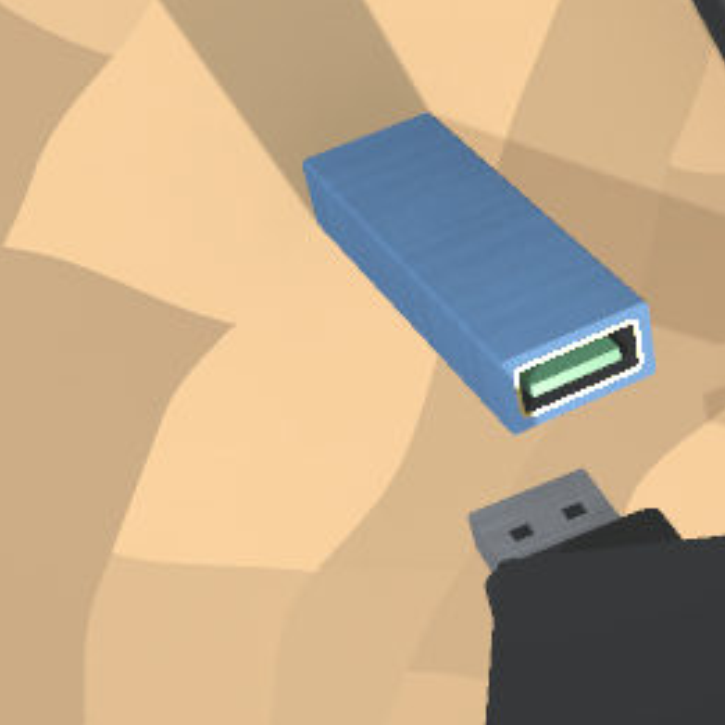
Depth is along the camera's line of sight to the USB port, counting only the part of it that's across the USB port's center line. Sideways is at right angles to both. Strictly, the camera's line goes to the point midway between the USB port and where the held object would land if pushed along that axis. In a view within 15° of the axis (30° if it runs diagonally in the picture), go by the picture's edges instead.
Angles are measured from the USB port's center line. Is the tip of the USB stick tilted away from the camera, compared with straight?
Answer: Yes
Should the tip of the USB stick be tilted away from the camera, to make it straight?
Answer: No
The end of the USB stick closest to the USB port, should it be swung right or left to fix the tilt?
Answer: It should be swung left.
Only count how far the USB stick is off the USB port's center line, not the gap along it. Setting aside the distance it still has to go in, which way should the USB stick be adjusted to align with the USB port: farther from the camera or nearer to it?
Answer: Nearer
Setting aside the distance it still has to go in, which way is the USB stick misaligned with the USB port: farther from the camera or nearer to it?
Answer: Farther
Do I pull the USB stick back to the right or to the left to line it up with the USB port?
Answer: right
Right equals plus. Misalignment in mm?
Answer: -12 mm
